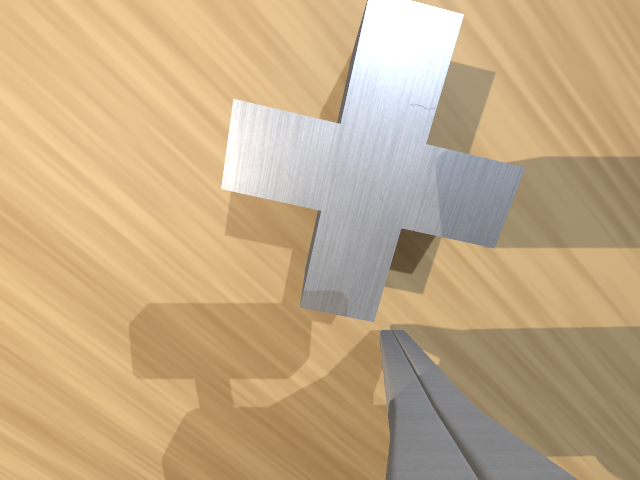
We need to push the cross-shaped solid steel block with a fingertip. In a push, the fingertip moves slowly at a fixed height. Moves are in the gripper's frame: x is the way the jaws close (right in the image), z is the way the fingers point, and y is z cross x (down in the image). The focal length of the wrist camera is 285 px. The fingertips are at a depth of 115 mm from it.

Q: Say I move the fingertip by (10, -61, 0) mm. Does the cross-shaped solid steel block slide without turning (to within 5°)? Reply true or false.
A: false

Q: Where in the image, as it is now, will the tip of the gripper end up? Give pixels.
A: (426, 180)

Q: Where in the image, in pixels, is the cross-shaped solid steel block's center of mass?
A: (362, 176)

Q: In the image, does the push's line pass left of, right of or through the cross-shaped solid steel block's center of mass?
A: Right of it
